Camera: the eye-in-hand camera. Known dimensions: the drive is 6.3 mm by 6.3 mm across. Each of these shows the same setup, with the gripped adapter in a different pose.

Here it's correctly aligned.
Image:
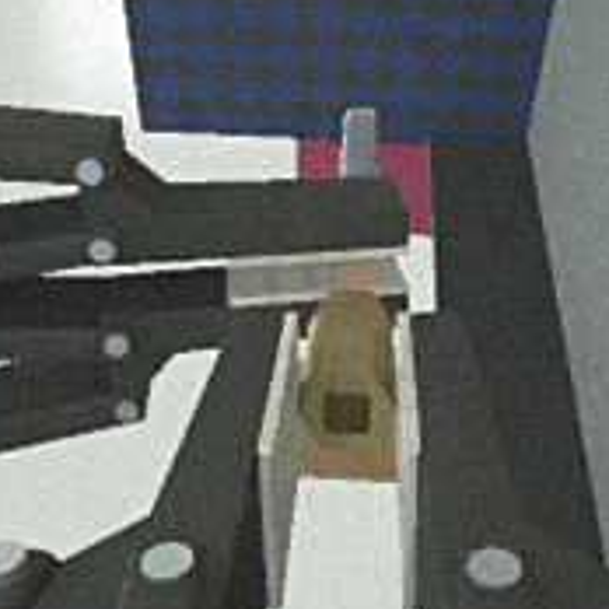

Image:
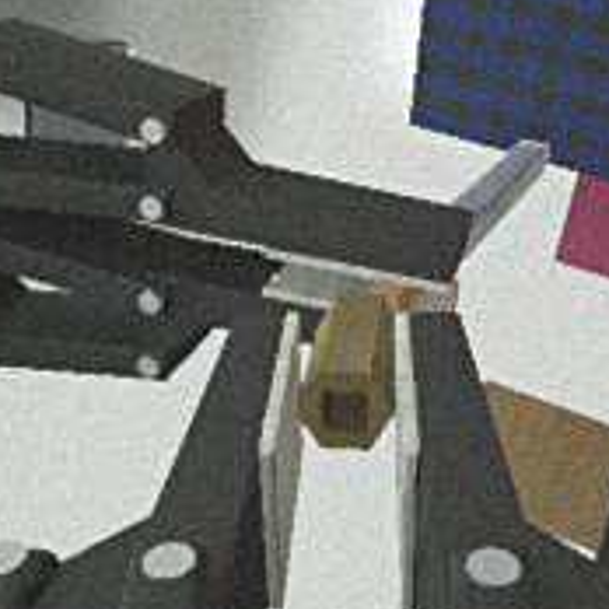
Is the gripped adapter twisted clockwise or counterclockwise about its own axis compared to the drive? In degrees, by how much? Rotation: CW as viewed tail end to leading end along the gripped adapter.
counterclockwise, 8°
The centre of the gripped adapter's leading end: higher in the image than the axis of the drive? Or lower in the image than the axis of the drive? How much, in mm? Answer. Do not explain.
0.0 mm
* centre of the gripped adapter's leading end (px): (360, 326)
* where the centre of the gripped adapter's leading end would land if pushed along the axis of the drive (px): (380, 306)
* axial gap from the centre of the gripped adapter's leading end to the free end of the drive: 9.9 mm

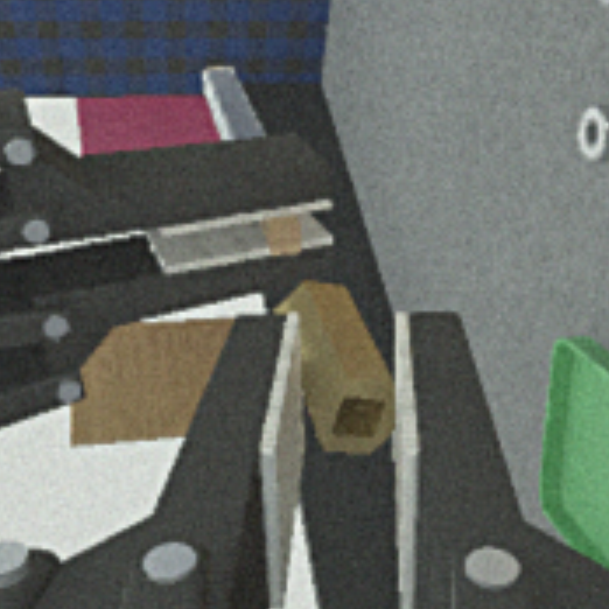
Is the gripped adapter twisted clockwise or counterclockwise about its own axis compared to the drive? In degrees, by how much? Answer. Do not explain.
clockwise, 17°
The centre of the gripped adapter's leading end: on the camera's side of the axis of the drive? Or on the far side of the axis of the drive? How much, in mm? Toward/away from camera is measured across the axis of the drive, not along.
far side, 1.7 mm
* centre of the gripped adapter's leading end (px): (314, 314)
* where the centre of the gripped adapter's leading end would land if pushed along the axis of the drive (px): (286, 247)
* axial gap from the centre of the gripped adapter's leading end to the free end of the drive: 29.2 mm

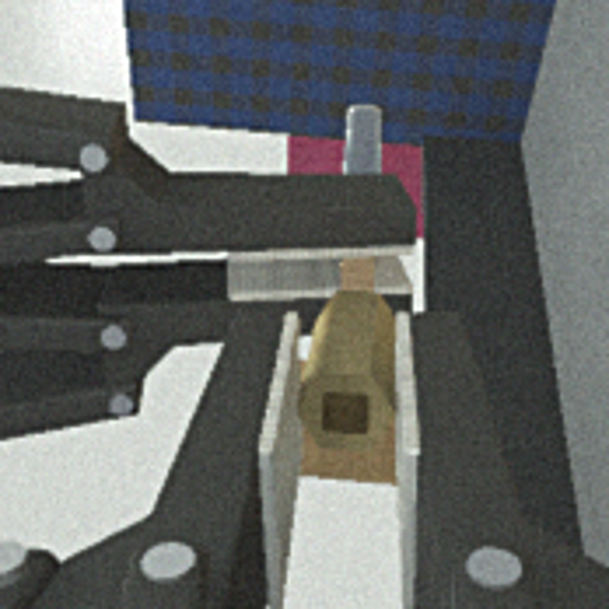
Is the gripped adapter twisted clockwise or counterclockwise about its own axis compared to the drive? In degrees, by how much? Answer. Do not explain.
counterclockwise, 2°
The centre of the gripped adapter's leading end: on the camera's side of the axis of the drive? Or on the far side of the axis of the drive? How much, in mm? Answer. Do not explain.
far side, 1.6 mm
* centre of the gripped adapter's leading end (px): (357, 323)
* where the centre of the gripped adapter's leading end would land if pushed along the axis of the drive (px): (358, 289)
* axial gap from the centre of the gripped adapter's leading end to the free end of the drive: 15.0 mm

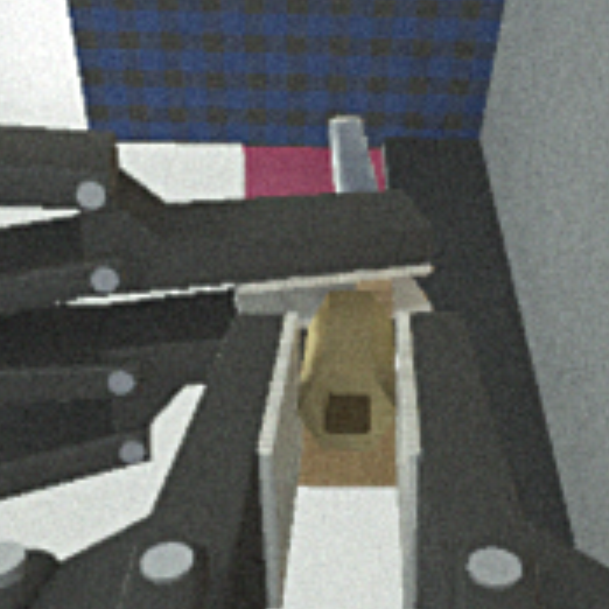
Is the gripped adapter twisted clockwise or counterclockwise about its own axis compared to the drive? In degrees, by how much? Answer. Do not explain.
0°
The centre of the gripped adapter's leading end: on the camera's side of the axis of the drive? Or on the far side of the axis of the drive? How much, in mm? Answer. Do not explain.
0.0 mm
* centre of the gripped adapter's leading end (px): (351, 323)
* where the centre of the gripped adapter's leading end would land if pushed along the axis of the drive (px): (349, 309)
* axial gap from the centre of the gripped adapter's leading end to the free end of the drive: 6.0 mm

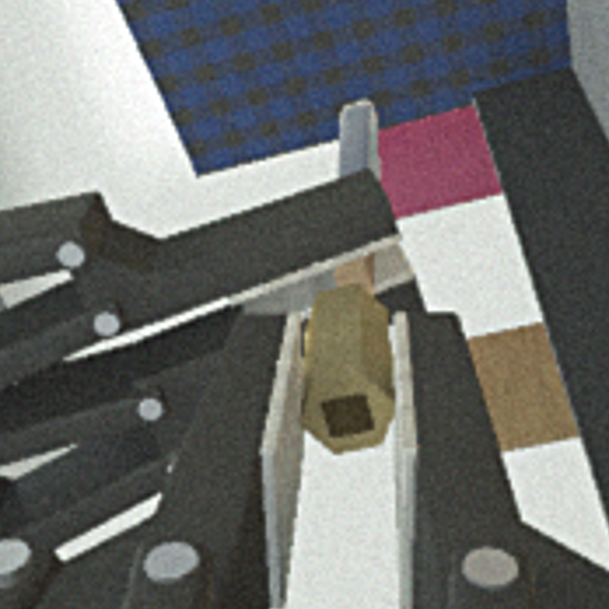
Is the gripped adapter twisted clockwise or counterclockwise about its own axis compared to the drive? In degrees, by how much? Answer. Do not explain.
clockwise, 4°
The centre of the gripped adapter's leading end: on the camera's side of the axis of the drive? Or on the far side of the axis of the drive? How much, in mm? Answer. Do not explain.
camera's side, 0.6 mm
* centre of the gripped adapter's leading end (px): (346, 318)
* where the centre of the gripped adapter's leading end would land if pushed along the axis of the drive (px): (348, 281)
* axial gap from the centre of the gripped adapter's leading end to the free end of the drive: 15.7 mm

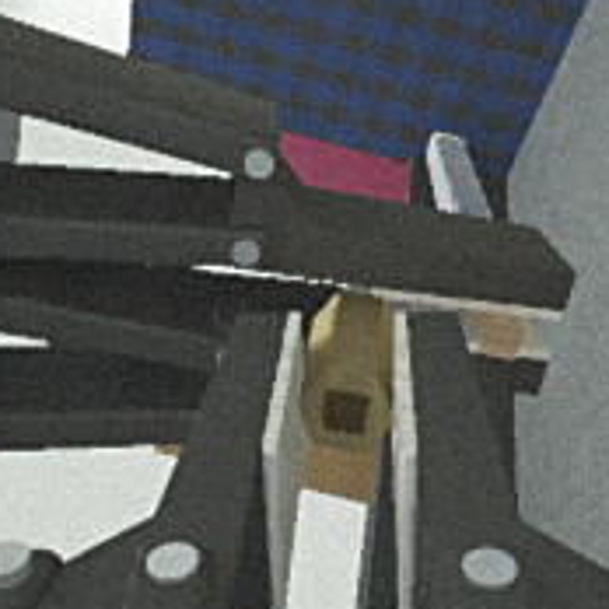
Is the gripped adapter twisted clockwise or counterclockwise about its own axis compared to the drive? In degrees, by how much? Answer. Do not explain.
counterclockwise, 3°
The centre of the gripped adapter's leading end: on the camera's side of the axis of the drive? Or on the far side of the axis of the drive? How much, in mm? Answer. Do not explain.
camera's side, 7.3 mm
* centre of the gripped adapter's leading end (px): (356, 325)
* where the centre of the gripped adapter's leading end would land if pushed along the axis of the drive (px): (356, 322)
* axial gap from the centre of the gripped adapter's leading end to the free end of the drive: 1.1 mm

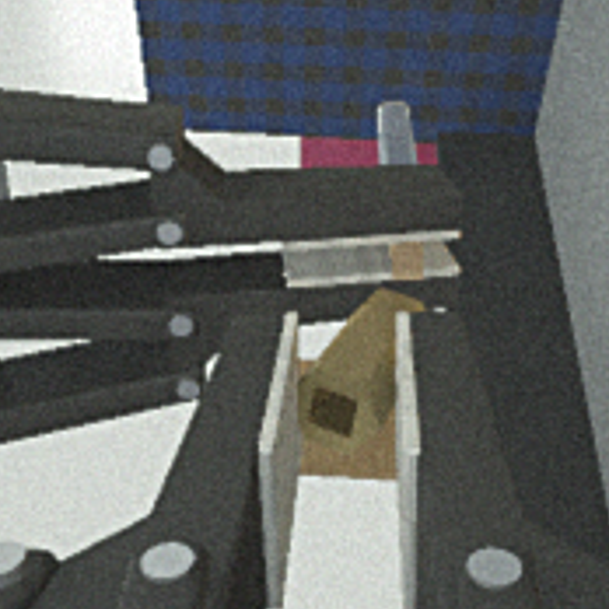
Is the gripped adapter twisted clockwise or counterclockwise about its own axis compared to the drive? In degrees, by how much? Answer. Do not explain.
clockwise, 12°
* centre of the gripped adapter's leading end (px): (393, 325)
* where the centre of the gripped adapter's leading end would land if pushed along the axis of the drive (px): (390, 264)
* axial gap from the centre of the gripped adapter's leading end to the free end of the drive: 28.1 mm
